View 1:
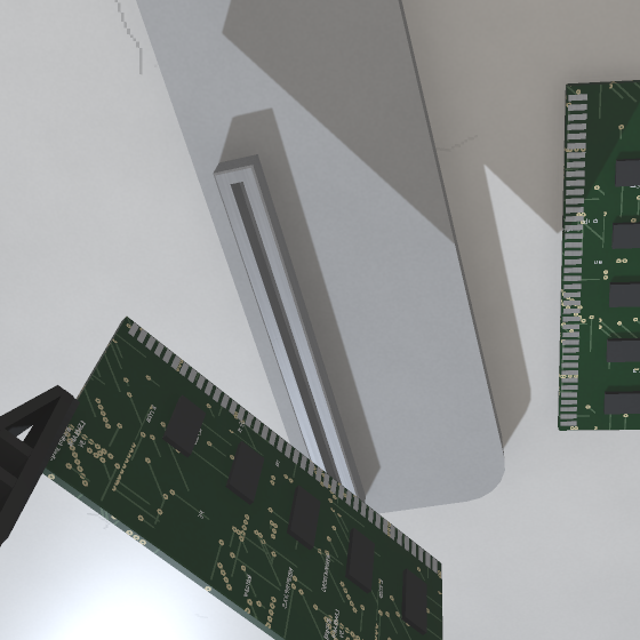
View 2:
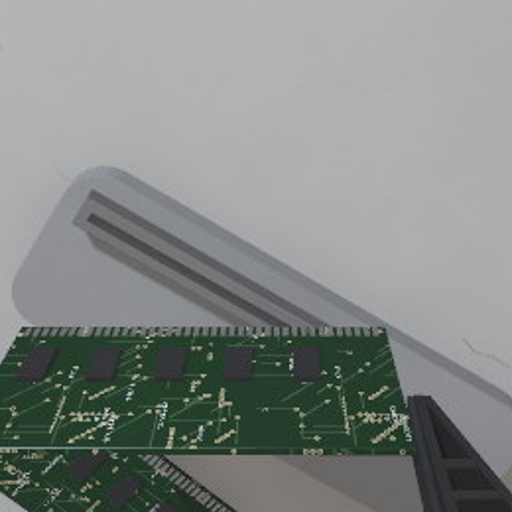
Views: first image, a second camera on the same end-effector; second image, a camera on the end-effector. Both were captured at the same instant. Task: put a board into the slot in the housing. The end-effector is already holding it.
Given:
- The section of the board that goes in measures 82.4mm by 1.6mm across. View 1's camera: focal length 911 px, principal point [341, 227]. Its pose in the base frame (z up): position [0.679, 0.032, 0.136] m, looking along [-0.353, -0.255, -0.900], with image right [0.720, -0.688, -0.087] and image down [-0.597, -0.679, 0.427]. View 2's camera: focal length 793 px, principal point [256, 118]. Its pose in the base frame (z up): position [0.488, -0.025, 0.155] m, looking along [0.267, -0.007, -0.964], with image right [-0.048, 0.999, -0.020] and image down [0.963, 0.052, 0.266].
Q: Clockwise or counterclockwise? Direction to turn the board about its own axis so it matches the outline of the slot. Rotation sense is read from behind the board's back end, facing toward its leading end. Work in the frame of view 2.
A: Clockwise
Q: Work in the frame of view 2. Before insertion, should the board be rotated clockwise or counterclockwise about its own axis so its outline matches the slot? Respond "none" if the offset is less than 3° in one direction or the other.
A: Clockwise
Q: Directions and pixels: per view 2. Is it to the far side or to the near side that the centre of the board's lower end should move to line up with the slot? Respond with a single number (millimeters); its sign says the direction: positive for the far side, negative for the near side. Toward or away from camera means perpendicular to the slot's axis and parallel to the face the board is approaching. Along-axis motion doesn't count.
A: 2.7
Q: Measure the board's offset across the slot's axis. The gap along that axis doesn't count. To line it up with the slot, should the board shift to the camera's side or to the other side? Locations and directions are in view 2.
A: the other side
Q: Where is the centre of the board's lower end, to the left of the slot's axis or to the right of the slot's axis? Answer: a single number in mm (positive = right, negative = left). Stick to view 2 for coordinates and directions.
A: -6.2
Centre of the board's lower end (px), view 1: [290, 447]
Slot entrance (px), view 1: [294, 359]
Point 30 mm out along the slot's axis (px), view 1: [272, 449]
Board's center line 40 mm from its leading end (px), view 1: [254, 613]
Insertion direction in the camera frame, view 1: [0.09, -0.43, 0.90]
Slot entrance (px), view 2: [232, 298]
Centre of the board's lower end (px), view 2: [202, 329]
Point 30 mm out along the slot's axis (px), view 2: [226, 365]
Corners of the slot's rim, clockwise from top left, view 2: [94, 214], [369, 370], [363, 378], [89, 222]
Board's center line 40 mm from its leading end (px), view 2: [183, 446]
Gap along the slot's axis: 21.2 mm
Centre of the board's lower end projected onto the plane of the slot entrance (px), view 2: [209, 285]
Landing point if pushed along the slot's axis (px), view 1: [303, 384]
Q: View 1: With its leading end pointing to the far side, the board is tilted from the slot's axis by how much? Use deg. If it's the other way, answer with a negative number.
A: 0
